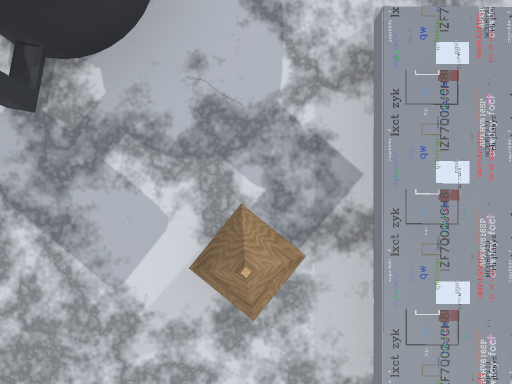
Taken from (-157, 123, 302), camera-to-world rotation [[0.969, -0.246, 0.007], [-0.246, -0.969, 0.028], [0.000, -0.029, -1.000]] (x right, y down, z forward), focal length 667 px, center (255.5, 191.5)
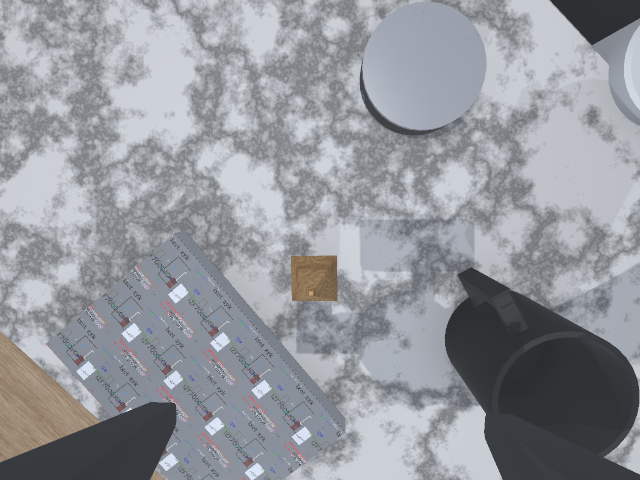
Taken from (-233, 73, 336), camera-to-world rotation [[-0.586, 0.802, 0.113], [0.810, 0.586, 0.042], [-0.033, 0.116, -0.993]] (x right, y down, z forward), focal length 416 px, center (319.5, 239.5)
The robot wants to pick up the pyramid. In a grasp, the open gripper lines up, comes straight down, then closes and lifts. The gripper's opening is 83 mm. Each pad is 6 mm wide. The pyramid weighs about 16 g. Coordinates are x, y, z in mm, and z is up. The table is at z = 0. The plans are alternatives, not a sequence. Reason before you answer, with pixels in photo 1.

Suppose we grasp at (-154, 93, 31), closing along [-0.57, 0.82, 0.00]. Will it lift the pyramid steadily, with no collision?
Open fingertips: (202, 213) and (357, 347)
Their height above the table: 31 mm
Way in: clear.
The fingers overlap it by 18 mm from their tips.
Width at the pads: 16 mm
Once gripped, the pads press on it about 20° from head-on.
Weight: about 16 g
Center of mass: (247, 264), 5 mm horizontally from the middle of where it's gripped
The pads can hold that.
Answer: Yes

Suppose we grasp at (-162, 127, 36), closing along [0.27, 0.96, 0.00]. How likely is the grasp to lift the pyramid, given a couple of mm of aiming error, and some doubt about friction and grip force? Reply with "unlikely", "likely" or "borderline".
Open fingertips: (236, 308) and (242, 100)
Their height above the table: 36 mm
Way in: clear.
The fingers overlap it by 15 mm from their tips.
They meet a corner or a slope.
That's too steep for friction to hold.
Answer: unlikely

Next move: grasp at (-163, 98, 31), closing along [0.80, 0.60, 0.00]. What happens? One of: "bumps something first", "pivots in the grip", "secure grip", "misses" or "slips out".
Open fingertips: (191, 354) and (319, 195)
Their height above the table: 31 mm
Way in: clear.
The fingers overlap it by 19 mm from their tips.
Width at the pads: 16 mm
Once gripped, the pads press on it about 20° from head-on.
Weight: about 16 g
Center of mass: (247, 264), 5 mm horizontally from the middle of where it's gripped
The pads can hold that.
Answer: secure grip
